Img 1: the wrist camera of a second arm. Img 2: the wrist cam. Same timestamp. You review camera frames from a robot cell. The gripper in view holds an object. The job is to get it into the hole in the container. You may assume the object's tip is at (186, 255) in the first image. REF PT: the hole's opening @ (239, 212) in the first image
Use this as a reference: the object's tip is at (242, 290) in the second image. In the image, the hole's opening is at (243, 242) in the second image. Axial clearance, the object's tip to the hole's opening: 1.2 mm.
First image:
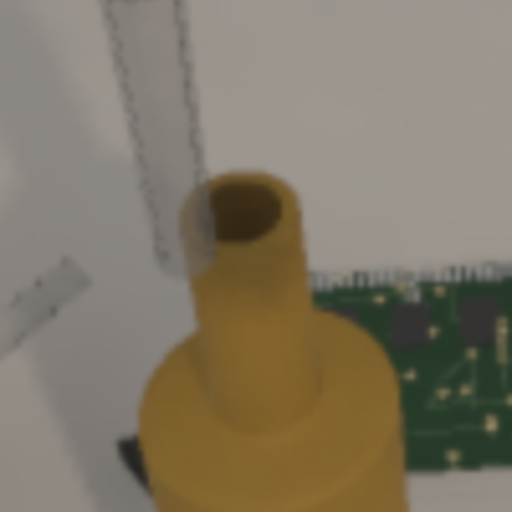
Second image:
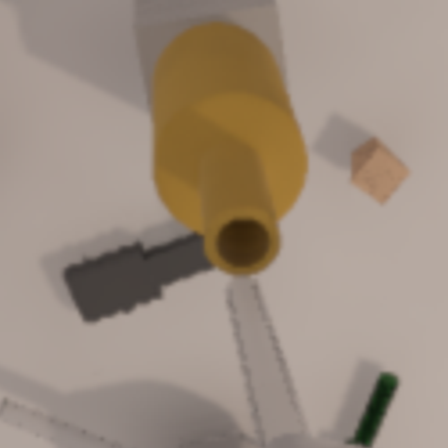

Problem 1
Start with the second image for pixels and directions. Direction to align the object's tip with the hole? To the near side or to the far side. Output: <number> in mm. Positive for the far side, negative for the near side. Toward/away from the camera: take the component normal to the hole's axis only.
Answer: -9.5
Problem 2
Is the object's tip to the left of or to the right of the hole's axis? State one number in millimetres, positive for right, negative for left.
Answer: -1.6
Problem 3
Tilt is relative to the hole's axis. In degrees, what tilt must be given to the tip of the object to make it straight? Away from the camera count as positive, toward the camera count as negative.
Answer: +4°
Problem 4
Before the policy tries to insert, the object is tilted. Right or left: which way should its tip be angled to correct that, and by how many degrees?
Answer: Right, 4 degrees
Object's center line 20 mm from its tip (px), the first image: (168, 151)
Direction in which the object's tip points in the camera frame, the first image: [-0.07, 0.68, 0.73]
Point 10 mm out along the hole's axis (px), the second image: (247, 266)
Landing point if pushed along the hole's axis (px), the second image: (241, 287)
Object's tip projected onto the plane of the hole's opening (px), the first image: (187, 262)
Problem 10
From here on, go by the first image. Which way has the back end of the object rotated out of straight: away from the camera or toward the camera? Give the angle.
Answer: Toward the camera, 5°
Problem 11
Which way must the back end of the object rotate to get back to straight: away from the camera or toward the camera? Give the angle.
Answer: Away from the camera, 5°
